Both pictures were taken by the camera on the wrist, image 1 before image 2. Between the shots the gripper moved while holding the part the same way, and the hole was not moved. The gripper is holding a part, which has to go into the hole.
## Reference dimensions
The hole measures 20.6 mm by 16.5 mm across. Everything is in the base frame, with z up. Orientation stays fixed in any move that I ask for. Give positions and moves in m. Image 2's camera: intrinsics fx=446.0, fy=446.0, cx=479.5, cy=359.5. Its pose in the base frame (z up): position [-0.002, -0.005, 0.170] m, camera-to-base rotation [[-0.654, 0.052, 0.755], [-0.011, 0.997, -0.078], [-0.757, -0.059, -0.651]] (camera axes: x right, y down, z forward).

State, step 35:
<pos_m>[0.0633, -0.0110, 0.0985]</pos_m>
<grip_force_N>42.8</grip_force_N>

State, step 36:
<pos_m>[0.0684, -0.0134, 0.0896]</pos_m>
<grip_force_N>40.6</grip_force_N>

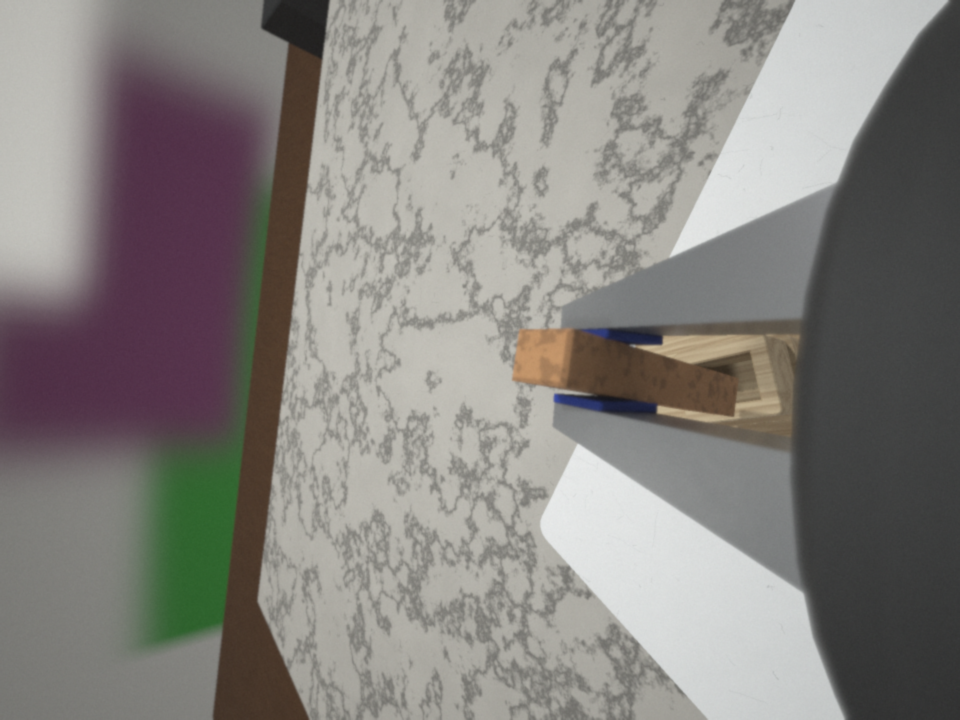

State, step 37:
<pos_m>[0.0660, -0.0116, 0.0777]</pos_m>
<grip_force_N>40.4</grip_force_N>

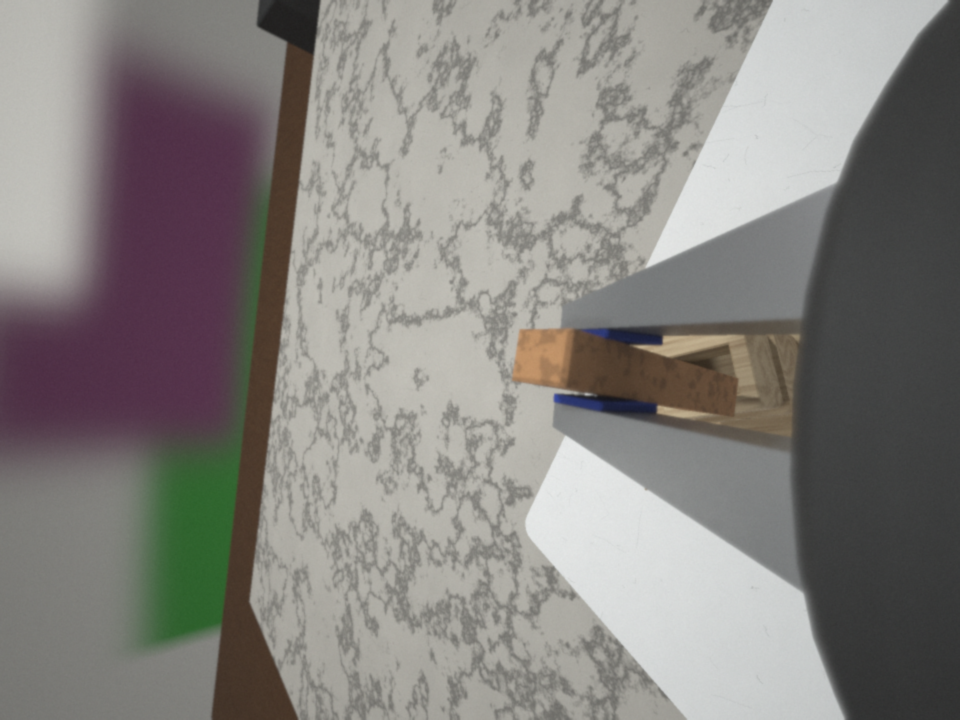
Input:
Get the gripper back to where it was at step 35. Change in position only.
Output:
[-0.0027, 0.0006, 0.0208]
